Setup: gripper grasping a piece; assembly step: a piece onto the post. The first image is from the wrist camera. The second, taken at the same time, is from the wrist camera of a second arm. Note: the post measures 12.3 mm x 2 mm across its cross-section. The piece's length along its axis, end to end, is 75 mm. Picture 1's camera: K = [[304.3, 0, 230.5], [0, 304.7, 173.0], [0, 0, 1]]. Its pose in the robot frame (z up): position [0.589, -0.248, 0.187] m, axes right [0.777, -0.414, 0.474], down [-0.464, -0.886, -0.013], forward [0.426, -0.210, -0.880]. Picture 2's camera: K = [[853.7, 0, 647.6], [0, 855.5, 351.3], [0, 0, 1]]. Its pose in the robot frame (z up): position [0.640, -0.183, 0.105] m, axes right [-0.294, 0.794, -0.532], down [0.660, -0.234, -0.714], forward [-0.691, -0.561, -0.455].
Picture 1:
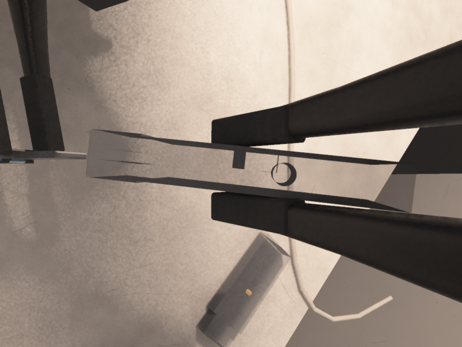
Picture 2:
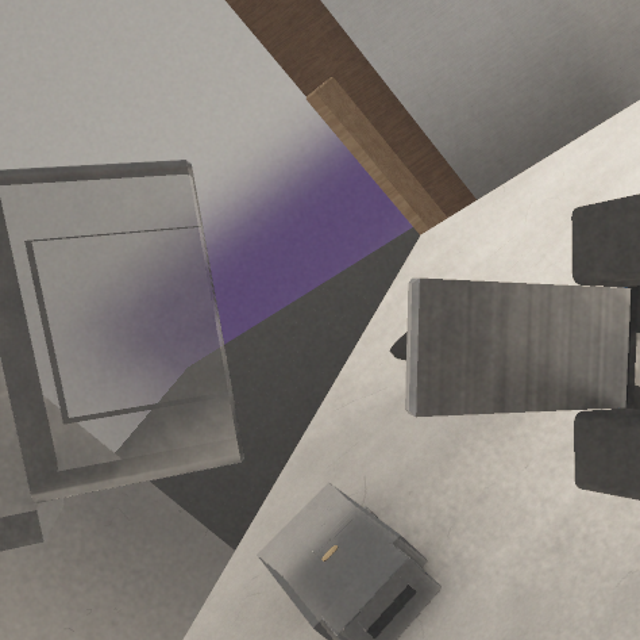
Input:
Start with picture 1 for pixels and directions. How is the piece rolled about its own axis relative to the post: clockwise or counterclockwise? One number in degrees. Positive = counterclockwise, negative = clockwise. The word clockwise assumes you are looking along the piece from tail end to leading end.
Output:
0.0
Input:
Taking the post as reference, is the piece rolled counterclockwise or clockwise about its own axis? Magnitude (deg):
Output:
0.0 degrees
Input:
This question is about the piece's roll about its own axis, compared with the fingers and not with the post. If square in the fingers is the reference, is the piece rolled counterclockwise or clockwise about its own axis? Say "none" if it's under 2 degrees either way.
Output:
none
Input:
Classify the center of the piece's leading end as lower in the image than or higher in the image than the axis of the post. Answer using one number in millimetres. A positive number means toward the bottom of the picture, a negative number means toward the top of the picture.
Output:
-0.1
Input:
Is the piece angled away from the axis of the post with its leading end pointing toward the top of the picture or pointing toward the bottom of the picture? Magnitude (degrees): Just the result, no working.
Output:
up, 6.4 degrees
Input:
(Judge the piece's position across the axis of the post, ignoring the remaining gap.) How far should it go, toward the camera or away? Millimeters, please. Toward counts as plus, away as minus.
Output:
-2.8 mm
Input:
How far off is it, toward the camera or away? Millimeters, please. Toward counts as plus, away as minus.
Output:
+2.8 mm
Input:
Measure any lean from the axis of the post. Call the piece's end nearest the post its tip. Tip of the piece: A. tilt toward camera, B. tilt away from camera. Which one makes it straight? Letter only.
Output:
B
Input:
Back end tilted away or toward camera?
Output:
away
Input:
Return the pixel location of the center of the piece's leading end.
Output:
(109, 154)
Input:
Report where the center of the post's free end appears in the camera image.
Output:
(73, 155)
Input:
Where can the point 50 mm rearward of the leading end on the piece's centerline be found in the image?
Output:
(288, 174)
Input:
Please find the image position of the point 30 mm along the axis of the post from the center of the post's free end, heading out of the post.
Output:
(161, 154)
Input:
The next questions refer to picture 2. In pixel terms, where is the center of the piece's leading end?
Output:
(217, 311)
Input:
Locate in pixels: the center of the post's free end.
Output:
(408, 347)
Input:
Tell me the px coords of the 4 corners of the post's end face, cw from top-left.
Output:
(408, 283), (411, 283), (408, 410), (405, 409)
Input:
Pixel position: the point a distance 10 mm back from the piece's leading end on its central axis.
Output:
(66, 330)
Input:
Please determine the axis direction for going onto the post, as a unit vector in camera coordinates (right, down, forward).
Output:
[0.83, 0.00, 0.56]
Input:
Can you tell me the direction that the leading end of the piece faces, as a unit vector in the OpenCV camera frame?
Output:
[0.88, -0.16, 0.45]
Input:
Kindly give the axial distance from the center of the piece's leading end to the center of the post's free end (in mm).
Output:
15.3 mm
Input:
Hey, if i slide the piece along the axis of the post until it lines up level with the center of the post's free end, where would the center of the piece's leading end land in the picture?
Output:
(408, 315)
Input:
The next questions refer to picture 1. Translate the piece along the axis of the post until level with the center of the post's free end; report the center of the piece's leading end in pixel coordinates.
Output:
(65, 155)
